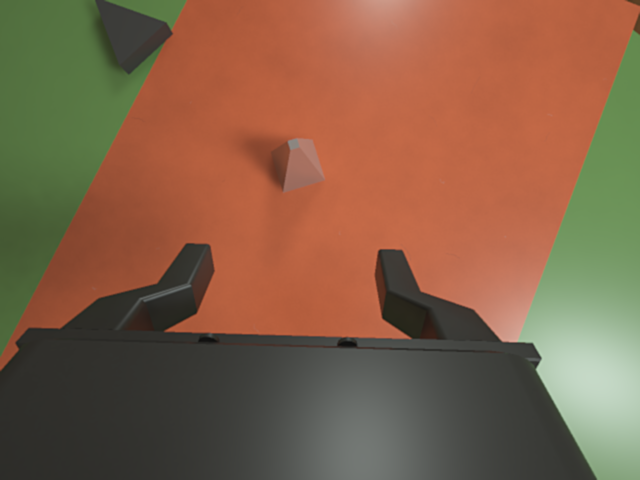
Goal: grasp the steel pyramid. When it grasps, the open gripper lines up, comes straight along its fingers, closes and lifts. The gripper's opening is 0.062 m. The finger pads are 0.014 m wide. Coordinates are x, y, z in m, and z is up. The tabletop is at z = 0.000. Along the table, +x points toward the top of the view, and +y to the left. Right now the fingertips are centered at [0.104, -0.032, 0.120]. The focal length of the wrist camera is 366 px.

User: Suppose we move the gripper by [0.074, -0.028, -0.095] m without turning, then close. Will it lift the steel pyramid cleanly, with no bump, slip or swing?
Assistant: No

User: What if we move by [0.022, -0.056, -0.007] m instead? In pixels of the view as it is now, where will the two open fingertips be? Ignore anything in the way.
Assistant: [356, 206] and [509, 210]

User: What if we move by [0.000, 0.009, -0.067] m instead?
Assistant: [230, 265] and [341, 269]

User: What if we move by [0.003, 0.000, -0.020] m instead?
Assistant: [226, 255] and [368, 259]
